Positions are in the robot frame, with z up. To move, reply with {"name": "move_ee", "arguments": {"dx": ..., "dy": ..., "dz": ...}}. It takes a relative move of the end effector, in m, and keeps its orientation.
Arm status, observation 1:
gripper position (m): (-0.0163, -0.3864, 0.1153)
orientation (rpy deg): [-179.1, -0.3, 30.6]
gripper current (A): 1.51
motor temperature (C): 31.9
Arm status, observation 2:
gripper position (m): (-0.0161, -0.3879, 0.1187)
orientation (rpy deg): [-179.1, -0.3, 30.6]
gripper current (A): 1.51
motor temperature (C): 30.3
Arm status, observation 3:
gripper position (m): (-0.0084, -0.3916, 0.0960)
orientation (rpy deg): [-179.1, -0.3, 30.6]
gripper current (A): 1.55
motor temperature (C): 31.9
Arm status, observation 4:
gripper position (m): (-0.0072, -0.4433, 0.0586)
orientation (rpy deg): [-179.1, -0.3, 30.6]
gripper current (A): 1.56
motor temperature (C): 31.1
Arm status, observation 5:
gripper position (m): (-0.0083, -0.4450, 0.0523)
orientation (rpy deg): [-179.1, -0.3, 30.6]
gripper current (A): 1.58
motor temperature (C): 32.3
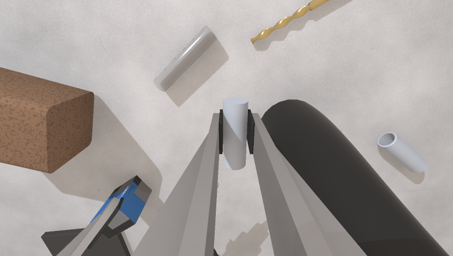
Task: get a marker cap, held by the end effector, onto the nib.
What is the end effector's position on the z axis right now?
0.0523
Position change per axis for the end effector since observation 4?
(-0.0011, -0.0017, -0.0063)
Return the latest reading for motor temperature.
32.3 C
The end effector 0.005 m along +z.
{"name": "move_ee", "arguments": {"dx": 0.0000, "dy": 0.0000, "dz": 0.0050}}
